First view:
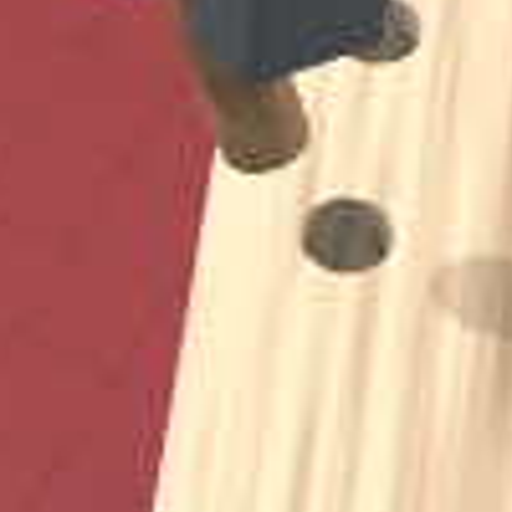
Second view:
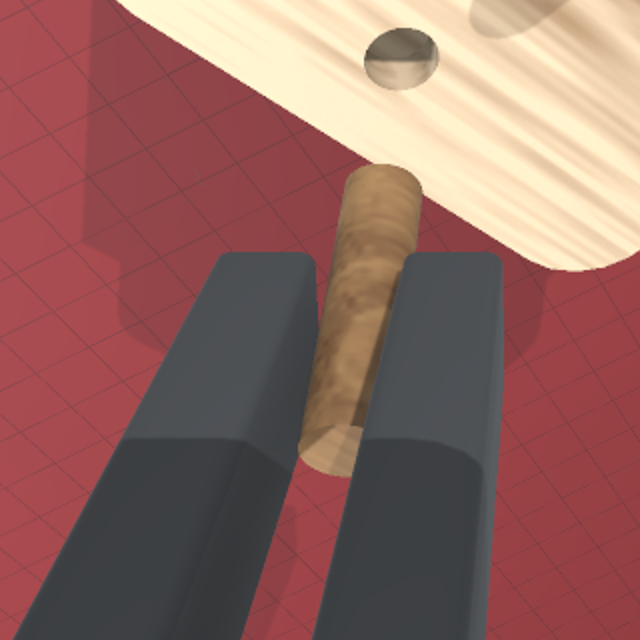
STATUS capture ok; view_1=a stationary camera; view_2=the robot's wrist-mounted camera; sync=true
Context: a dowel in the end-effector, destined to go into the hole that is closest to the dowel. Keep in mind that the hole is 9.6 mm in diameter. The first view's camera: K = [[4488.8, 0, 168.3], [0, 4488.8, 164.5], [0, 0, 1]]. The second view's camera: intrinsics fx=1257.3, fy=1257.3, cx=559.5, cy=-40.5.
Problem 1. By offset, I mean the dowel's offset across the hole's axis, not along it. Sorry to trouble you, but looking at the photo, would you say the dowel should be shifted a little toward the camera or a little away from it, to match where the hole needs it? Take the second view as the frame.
toward
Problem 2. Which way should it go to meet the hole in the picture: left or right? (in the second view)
Right
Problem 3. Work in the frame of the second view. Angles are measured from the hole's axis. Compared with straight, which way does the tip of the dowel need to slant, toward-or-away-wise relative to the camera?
Away from the camera
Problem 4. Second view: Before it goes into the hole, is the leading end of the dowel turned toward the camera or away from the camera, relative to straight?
toward
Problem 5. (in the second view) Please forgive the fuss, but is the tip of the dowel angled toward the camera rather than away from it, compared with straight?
Yes
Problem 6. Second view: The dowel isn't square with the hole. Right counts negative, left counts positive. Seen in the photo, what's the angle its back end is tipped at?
13°
